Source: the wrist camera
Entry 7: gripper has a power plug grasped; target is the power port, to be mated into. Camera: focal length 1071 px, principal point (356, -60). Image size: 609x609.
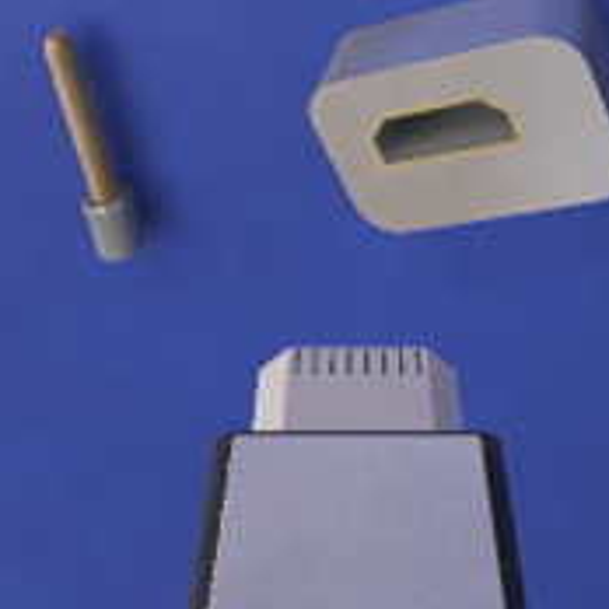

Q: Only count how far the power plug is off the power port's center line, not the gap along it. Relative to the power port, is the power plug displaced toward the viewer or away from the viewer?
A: Toward the viewer
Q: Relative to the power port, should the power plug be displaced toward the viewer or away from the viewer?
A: Away from the viewer
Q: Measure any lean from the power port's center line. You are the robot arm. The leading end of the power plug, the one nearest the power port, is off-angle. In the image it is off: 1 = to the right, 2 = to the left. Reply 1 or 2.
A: 2
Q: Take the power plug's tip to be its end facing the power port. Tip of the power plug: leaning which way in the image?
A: Left
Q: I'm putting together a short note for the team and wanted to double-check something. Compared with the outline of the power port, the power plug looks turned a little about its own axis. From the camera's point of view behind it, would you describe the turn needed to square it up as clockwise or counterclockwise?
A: Counterclockwise
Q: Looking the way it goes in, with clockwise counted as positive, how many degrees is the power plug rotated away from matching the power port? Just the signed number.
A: +24
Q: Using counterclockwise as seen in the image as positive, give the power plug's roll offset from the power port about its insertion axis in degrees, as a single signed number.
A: -24
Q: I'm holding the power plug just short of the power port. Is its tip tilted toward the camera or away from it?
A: Away from the camera.
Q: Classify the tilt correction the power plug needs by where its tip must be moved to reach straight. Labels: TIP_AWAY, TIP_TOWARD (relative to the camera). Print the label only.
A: TIP_TOWARD
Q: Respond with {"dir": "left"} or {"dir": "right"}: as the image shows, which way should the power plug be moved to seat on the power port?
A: {"dir": "right"}
